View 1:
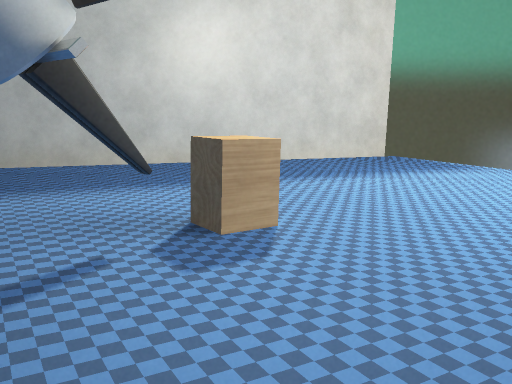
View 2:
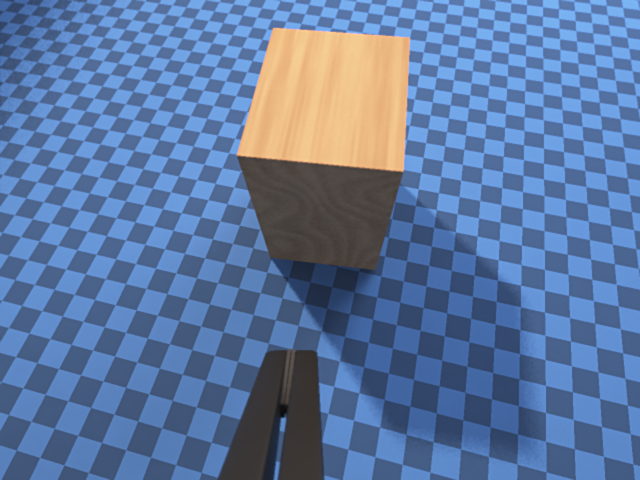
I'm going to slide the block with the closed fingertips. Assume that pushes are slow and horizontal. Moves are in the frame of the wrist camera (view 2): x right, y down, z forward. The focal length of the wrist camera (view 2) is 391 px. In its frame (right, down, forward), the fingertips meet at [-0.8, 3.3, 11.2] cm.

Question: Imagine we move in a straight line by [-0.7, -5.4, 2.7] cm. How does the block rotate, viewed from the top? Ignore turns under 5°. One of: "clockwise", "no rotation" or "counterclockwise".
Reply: clockwise
